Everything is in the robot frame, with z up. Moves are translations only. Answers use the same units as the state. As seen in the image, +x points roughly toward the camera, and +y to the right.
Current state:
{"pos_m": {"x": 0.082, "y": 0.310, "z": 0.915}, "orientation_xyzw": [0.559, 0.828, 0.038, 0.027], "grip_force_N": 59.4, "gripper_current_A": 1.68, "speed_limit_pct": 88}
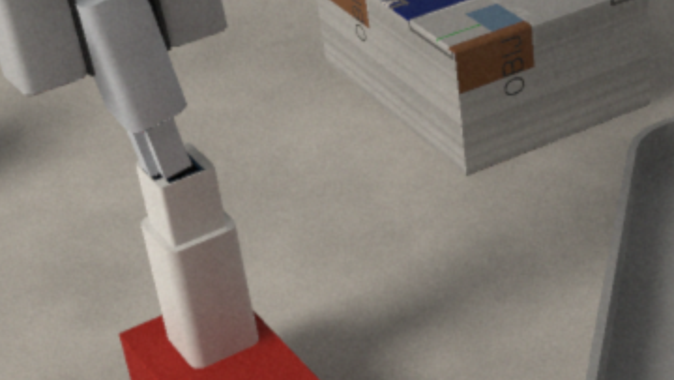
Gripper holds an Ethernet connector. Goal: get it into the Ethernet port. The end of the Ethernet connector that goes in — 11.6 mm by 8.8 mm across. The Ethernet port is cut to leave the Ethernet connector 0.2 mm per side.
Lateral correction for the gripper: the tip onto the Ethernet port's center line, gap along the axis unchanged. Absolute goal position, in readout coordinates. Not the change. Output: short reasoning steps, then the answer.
Now at {"x": 0.082, "y": 0.310, "z": 0.915}
Move by {"x": -0.002, "y": 0.001, "z": 0.000}
x: 0.082 - 0.002 = 0.080
y: 0.310 + 0.001 = 0.311
z: 0.915 + 0.000 = 0.915
Final answer: {"x": 0.080, "y": 0.311, "z": 0.915}
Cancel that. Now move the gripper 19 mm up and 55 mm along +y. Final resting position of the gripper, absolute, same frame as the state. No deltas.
{"x": 0.082, "y": 0.365, "z": 0.934}
